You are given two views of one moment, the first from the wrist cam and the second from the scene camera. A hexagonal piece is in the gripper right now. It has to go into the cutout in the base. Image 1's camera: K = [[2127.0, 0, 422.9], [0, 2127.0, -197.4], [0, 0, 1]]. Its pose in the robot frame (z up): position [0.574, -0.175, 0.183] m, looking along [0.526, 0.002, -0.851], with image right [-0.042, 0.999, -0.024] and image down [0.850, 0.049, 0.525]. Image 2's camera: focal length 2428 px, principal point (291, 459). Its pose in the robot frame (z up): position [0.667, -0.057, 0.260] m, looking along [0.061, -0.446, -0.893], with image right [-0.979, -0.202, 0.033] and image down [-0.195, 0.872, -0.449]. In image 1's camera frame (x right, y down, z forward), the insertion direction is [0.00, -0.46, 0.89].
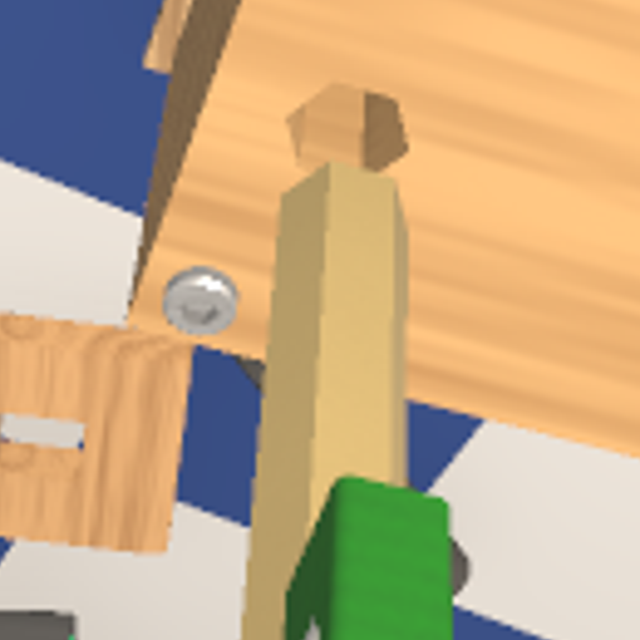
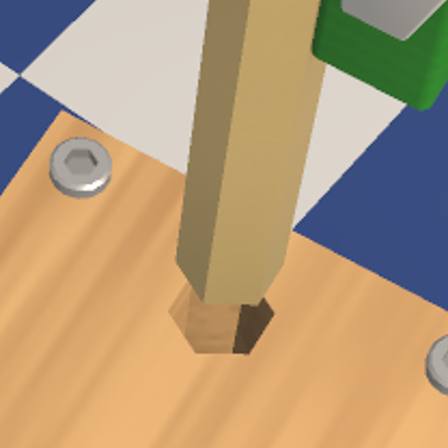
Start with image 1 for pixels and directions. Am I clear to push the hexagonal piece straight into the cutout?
Yes. It's lined up and straight, so push it straight in.

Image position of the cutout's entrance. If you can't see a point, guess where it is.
(347, 134)

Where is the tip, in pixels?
(344, 209)

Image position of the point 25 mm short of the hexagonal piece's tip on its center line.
(333, 434)

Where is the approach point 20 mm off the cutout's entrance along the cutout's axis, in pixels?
(340, 291)

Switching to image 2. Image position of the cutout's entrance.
(221, 312)

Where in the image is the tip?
(229, 265)

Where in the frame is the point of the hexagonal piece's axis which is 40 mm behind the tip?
(268, 33)

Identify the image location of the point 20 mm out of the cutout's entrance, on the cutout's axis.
(238, 214)

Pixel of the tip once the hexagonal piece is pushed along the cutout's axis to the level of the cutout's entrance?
(221, 312)

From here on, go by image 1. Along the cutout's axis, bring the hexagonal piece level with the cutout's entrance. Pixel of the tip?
(348, 134)
